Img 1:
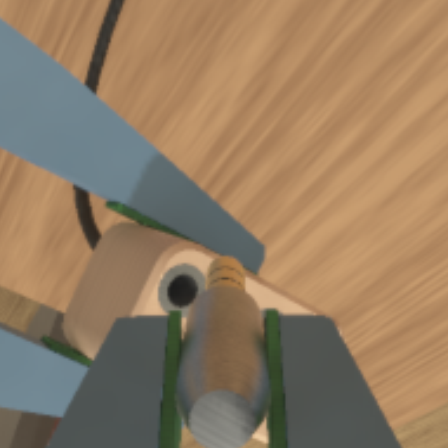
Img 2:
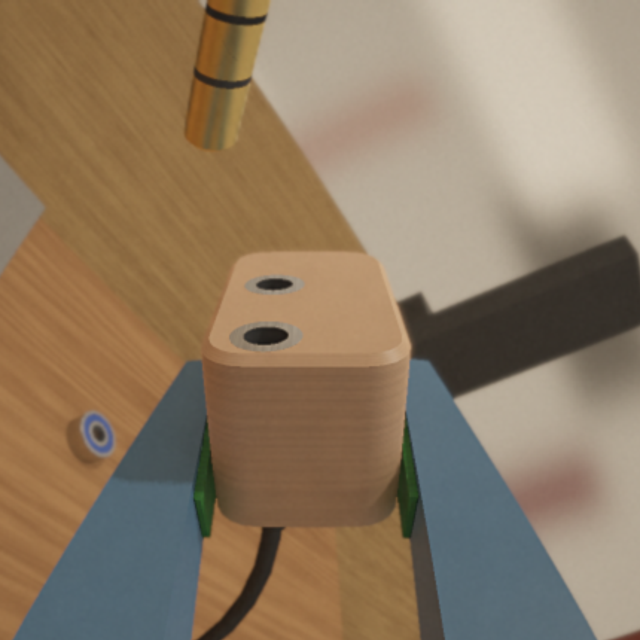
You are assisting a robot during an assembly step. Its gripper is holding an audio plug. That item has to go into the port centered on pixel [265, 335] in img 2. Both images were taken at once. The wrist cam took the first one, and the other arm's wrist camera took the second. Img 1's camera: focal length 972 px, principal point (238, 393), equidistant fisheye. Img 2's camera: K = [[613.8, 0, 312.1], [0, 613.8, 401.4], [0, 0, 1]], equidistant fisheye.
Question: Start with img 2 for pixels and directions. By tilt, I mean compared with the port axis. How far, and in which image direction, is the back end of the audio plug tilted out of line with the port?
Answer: 11.9° to the right
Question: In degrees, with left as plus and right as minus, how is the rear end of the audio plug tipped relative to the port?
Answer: -11.9°
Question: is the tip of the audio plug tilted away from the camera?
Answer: yes
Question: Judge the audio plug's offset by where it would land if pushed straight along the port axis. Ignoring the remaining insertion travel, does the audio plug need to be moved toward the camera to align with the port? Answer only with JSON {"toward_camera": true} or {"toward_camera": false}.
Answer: {"toward_camera": false}
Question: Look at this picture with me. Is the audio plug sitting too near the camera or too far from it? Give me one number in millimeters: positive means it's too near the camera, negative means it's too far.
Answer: +10.4 mm
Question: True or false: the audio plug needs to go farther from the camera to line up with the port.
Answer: True
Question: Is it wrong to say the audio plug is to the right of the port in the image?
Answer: Yes
